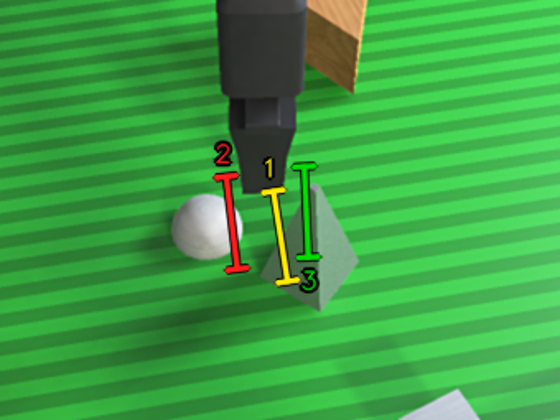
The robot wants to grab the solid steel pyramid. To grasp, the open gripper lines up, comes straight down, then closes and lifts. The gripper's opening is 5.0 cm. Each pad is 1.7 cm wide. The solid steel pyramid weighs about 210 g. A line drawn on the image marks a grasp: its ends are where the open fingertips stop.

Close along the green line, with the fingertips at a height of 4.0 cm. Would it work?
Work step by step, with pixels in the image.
Open fingertips: (308, 257) and (304, 166)
Way in: clear.
The fingers overlap it by 2.5 cm from their tips.
Width at the pads: 2.0 cm
Once gripped, the pads press on it about 20° from head-on.
Weight: about 210 g
Center of mass: (310, 247), 0.1 cm horizontally from the middle of where it's gripped
The pads can hold that.
Answer: Yes
